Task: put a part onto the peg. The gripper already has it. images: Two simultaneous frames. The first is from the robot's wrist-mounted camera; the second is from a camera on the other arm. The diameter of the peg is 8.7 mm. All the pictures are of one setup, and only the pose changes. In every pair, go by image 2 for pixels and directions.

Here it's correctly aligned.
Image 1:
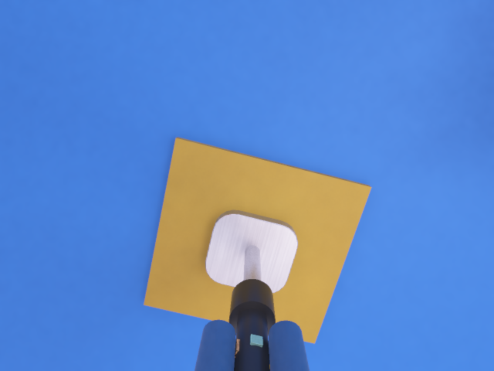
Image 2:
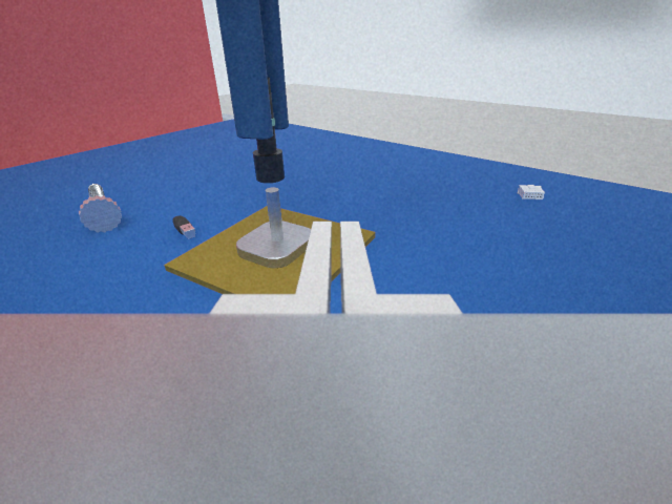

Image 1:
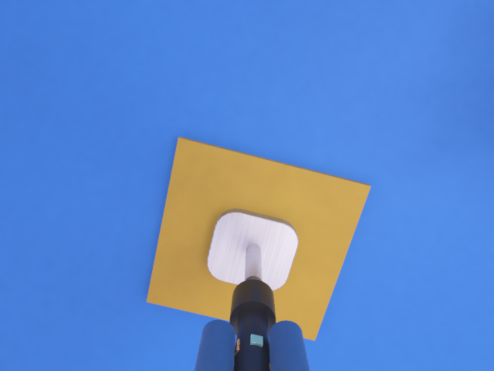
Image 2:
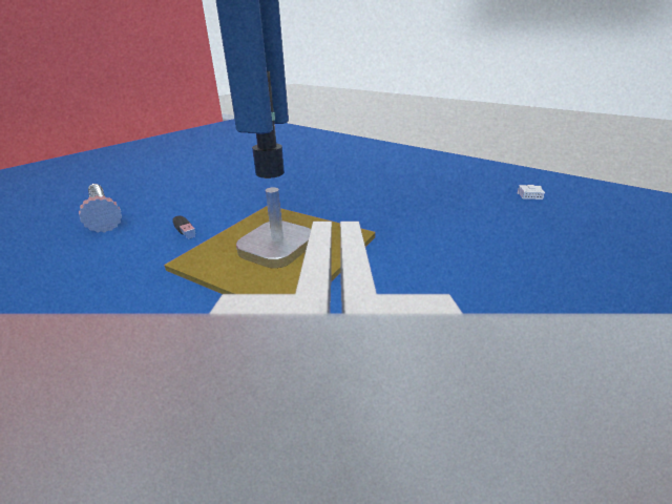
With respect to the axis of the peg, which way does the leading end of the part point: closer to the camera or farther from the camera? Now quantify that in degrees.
0°

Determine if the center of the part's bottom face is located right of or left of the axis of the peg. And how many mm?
0.0 mm
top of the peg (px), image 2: [272, 189]
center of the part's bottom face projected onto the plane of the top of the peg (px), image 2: [272, 189]

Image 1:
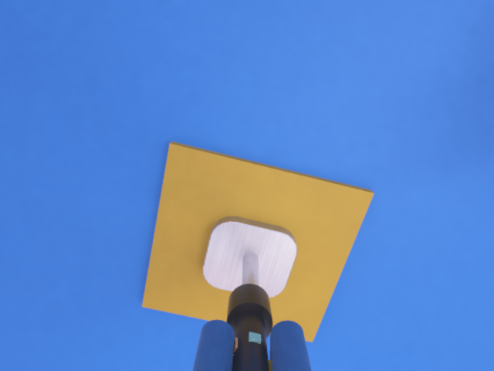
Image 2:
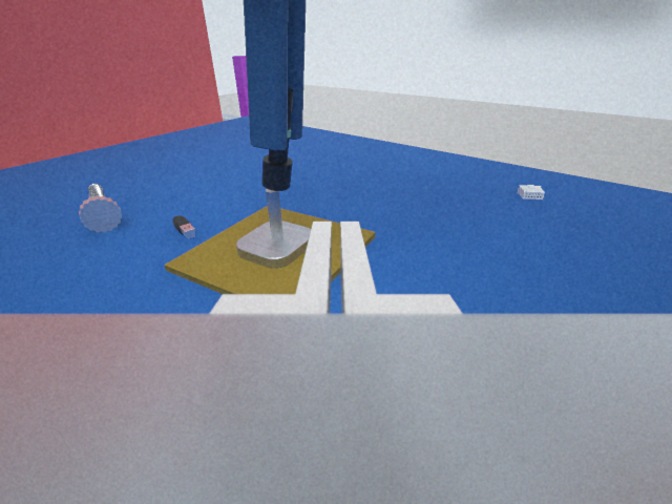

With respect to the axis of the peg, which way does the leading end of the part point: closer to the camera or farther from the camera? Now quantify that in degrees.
farther, 6°

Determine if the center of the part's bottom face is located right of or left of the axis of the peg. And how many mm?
right, 2.9 mm
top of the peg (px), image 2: [272, 189]
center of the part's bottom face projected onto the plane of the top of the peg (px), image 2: [276, 190]
